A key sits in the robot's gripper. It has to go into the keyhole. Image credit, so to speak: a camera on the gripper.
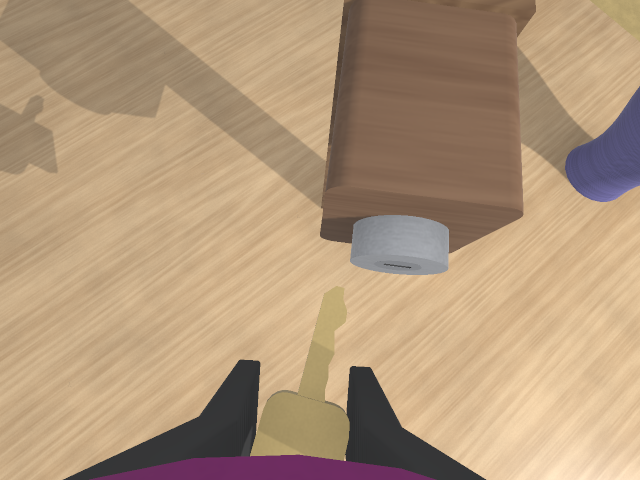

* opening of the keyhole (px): [397, 265]
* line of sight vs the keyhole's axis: 79°
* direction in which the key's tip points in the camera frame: [0.26, -0.93, 0.25]
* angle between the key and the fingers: 73°
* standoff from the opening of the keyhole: 9 mm
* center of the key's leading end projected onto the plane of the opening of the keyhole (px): [343, 257]
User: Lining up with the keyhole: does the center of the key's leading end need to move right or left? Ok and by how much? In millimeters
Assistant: 16 mm right
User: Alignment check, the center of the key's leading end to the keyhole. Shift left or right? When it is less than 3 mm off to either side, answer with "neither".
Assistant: right
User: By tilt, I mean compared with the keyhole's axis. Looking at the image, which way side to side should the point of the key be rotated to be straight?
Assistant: Left
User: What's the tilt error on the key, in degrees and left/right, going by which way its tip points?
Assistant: 8° right
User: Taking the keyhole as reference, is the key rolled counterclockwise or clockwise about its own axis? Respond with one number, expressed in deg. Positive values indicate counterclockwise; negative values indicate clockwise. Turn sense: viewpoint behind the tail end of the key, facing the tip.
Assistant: 0
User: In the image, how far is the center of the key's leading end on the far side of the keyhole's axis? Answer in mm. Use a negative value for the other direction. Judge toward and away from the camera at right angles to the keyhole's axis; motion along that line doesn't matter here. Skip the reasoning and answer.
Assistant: -5
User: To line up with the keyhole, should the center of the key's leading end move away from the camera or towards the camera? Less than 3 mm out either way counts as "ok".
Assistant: away
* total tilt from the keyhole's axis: 8°
